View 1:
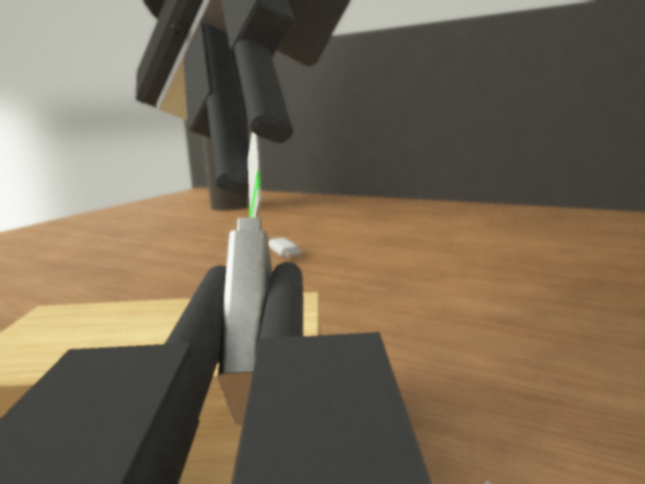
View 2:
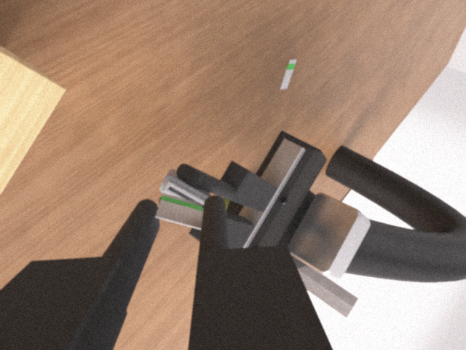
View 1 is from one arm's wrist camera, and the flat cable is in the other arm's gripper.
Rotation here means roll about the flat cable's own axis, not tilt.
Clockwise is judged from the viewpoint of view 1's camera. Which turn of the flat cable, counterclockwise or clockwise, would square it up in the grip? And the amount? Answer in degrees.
21 deg clockwise

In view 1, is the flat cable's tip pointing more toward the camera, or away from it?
Toward

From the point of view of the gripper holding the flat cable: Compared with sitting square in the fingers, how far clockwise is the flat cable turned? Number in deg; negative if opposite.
21

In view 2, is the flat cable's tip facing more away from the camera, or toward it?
Away
